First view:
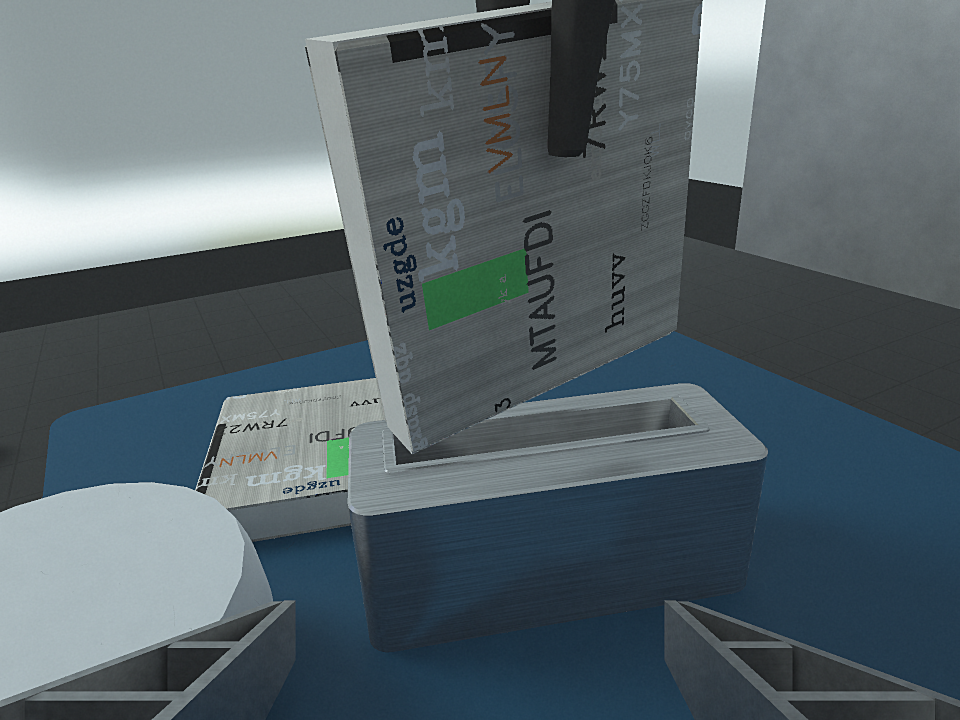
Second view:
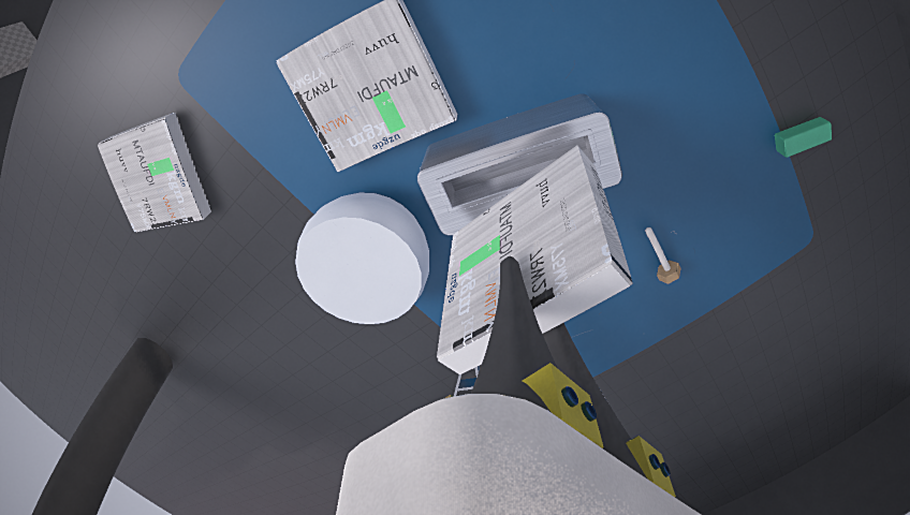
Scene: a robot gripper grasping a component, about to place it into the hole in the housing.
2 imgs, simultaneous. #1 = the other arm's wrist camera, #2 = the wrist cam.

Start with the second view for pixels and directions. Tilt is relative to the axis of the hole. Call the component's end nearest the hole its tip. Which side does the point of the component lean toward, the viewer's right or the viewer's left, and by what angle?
The viewer's right, 3°

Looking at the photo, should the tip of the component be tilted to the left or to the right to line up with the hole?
To the left.

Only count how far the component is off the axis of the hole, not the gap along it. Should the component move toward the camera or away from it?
toward

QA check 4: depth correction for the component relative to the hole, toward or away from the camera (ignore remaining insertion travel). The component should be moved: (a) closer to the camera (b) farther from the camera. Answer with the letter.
a

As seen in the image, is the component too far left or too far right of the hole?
Too far left

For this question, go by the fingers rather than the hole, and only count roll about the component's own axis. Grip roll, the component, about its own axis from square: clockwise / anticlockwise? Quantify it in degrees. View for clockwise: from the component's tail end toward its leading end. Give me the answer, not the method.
0°

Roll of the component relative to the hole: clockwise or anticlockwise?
Anticlockwise

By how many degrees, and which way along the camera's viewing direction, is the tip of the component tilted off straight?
7° toward the camera

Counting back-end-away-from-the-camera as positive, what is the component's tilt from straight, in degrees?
7 degrees

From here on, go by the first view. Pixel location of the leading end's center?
[541, 376]

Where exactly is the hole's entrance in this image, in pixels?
[543, 428]

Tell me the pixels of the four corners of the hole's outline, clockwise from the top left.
[392, 432], [670, 397], [696, 424], [395, 463]

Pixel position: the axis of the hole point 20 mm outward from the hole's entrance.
[543, 366]

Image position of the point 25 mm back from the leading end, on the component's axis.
[536, 291]

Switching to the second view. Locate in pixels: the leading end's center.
[520, 200]

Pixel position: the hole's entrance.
[518, 172]

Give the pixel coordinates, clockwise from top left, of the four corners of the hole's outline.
[441, 183], [587, 135], [595, 162], [452, 207]

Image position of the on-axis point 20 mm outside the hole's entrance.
[520, 186]

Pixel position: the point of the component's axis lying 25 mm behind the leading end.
[522, 229]

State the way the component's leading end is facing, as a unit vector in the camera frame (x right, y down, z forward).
[0.08, -0.66, 0.75]

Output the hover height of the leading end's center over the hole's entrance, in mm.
20.6 mm

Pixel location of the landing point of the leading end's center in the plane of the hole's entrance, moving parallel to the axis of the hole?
[518, 184]

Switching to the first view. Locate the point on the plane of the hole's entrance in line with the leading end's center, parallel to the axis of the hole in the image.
[541, 442]
